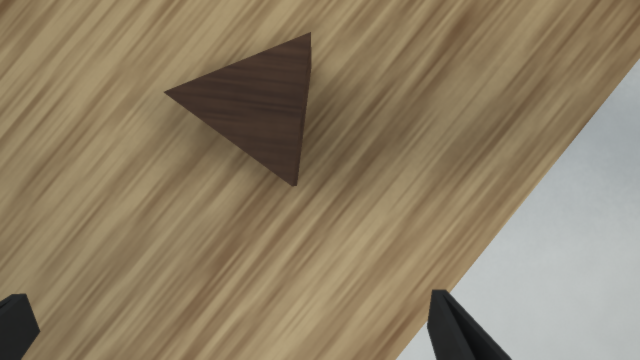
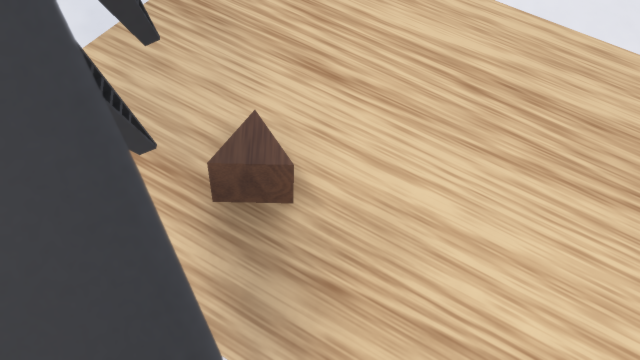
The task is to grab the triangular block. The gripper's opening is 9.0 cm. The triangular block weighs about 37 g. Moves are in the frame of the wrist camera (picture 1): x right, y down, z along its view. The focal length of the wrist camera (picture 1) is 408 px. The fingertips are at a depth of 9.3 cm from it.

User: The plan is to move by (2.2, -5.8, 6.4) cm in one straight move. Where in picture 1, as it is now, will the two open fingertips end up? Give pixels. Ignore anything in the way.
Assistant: (207, 107) and (441, 106)

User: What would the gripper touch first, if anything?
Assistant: The triangular block

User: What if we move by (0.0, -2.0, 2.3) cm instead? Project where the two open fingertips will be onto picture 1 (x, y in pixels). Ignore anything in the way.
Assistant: (90, 216) and (407, 214)
